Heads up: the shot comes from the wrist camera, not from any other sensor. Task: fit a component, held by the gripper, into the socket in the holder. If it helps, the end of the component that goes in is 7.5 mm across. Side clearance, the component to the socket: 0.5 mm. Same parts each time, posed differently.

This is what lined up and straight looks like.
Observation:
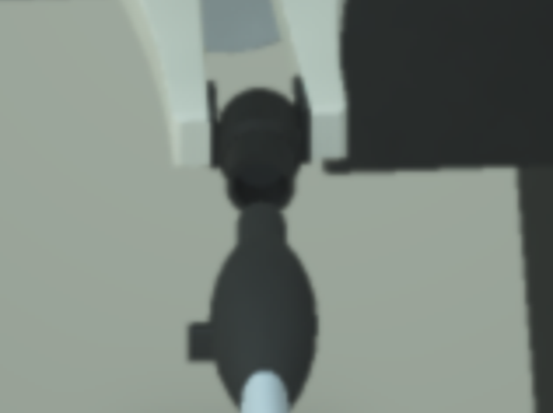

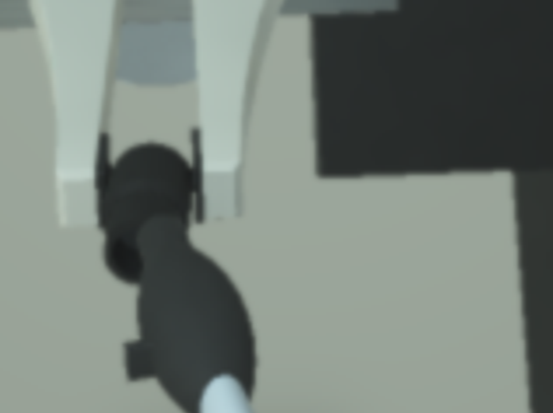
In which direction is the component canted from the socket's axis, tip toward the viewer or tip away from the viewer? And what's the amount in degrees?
3.4° away
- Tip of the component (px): [161, 236]
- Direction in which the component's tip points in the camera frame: [-0.27, -0.23, 0.94]
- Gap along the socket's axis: 0.001 m

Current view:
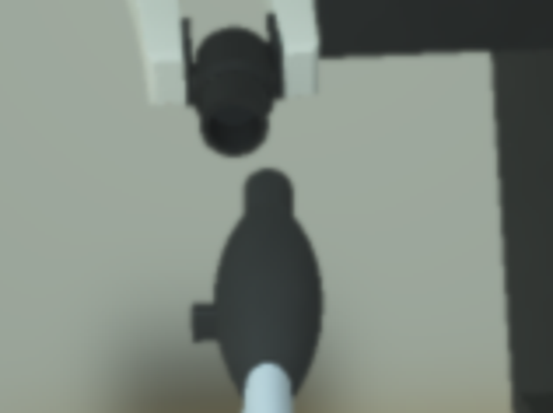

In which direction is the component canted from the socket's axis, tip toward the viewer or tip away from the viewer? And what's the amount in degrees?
0.9° toward
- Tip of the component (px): [268, 188]
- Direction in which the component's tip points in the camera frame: [0.00, -0.37, 0.93]
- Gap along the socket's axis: 0.018 m

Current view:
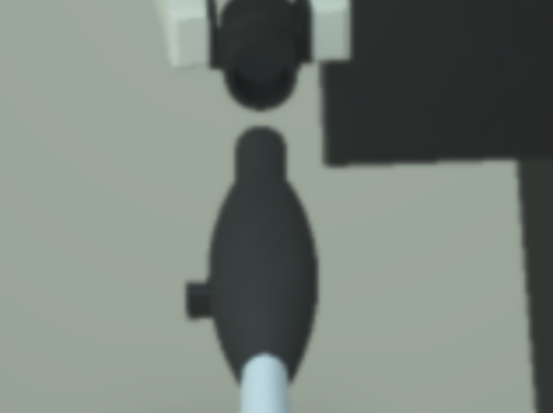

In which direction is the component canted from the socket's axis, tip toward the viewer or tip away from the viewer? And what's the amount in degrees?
15.1° toward
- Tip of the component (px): [260, 144]
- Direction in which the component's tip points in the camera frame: [-0.02, -0.50, 0.86]
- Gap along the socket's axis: 0.011 m

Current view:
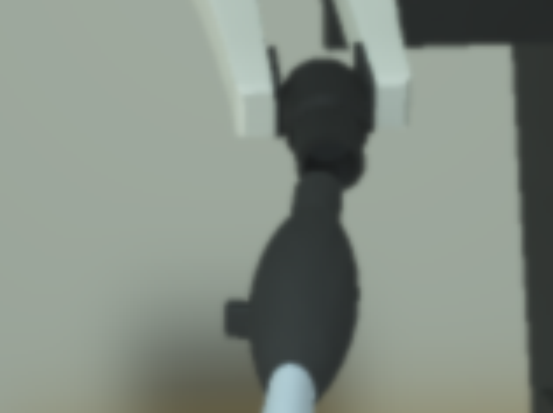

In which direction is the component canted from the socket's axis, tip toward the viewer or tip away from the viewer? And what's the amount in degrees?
1.0° away
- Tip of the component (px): [319, 191]
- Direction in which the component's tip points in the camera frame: [0.12, -0.36, 0.93]
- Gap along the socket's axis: 0.012 m

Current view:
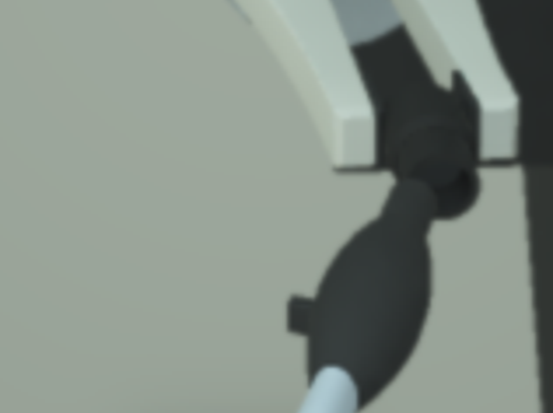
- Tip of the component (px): [413, 199]
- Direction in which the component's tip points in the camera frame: [0.33, -0.35, 0.88]
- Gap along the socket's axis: 0.003 m

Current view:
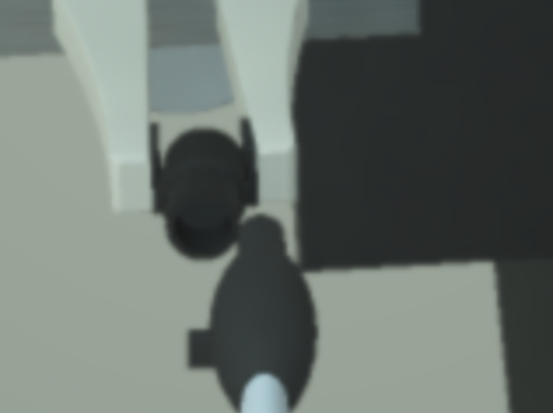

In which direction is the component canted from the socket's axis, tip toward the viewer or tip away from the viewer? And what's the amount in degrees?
2.5° toward
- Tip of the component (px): [261, 235]
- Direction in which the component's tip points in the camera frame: [-0.02, -0.22, 0.97]
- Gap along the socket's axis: 0.000 m

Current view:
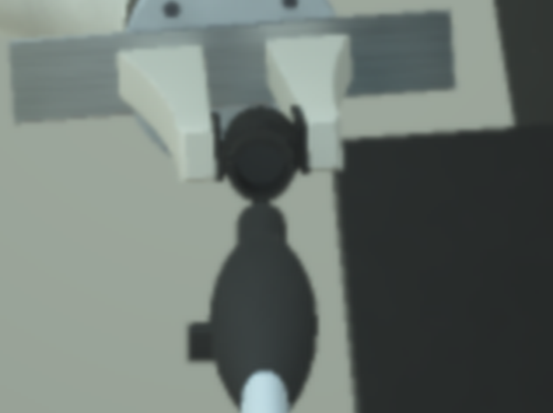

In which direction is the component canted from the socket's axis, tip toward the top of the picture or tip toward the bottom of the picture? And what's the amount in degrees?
14.6° up
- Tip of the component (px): [261, 223]
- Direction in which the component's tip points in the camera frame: [-0.02, -0.26, 0.97]

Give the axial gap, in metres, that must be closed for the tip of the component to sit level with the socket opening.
Hard to tell when looking along the axis: about 0.010 to 0.032 m. A look from the side would help.
